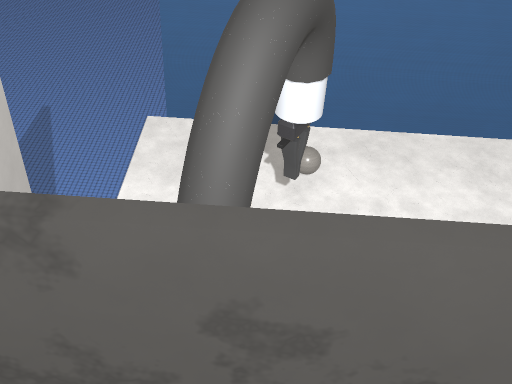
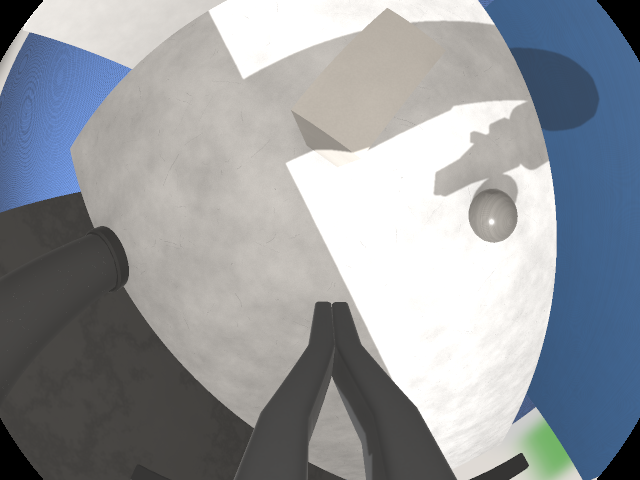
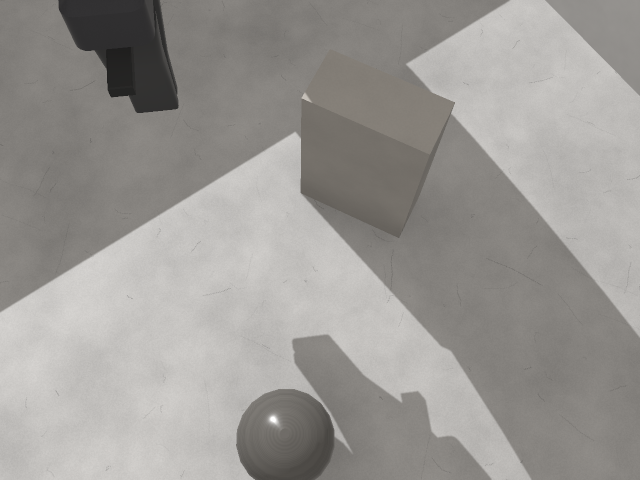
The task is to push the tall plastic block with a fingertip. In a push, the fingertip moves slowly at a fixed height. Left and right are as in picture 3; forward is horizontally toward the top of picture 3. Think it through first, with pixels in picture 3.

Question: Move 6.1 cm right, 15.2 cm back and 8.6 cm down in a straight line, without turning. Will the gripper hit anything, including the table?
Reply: Path of the gripper's tip: (156, 98) to (278, 431)
Height above the table: 11.5 cm to 2.9 cm
After 15.6 cm, a finger hits the ball at (279, 395).
Answer: Yes.
